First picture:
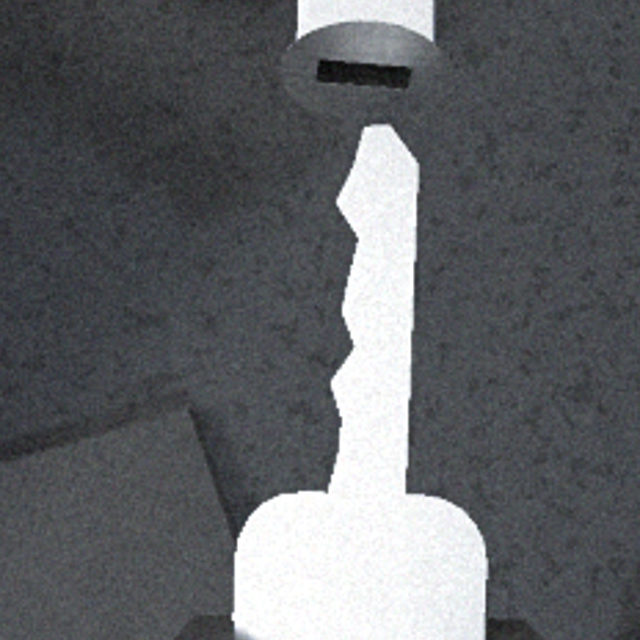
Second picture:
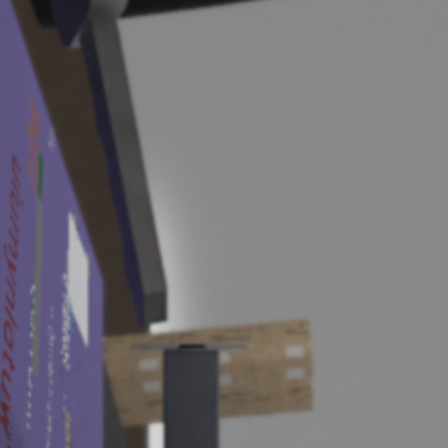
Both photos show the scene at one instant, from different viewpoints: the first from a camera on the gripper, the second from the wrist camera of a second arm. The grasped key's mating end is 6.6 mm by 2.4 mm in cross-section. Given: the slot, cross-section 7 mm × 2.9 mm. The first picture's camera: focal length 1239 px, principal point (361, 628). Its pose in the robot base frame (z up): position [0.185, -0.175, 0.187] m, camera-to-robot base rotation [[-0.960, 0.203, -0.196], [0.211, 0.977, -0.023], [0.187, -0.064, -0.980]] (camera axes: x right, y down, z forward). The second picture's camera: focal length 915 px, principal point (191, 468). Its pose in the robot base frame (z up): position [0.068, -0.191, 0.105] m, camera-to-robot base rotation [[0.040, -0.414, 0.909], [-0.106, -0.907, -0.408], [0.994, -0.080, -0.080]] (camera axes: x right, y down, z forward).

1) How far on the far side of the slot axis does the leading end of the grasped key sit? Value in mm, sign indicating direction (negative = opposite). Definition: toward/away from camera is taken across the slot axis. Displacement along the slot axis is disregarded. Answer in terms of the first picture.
+4

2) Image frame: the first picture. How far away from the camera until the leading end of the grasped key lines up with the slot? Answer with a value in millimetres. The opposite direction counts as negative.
-4

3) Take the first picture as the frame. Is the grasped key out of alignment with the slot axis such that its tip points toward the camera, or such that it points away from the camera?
toward

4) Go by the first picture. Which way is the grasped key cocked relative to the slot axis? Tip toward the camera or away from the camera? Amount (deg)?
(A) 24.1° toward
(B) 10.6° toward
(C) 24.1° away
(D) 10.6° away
B

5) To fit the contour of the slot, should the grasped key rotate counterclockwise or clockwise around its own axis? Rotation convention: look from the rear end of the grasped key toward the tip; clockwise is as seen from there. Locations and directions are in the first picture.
clockwise

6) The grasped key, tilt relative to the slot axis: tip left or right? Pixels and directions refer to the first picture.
right

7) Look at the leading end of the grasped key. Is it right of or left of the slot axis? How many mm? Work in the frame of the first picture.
right, 1 mm

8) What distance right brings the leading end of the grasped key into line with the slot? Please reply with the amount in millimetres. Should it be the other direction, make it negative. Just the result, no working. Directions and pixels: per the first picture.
-1

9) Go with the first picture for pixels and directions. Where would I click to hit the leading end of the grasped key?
(379, 131)

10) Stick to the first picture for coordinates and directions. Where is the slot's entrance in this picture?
(364, 74)

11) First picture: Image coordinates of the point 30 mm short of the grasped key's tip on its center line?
(364, 519)

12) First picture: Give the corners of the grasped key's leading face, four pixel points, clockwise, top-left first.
(364, 126), (390, 125), (394, 137), (370, 138)

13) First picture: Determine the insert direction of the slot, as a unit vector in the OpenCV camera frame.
[0.01, -0.99, 0.16]

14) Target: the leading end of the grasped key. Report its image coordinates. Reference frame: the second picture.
(153, 324)

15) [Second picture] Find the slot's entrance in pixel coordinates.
(191, 346)

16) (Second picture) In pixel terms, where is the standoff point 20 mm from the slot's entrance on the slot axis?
(191, 141)

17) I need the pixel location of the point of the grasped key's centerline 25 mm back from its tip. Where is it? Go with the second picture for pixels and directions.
(103, 63)

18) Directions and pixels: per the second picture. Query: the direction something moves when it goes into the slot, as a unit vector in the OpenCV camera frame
[0.00, 0.98, 0.18]

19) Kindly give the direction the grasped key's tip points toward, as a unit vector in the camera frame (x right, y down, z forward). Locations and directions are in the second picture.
[0.19, 0.97, 0.17]

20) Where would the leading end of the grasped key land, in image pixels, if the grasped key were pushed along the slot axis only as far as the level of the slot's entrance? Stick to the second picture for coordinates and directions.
(154, 347)

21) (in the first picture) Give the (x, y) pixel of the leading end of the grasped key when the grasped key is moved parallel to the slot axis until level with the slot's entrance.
(380, 104)
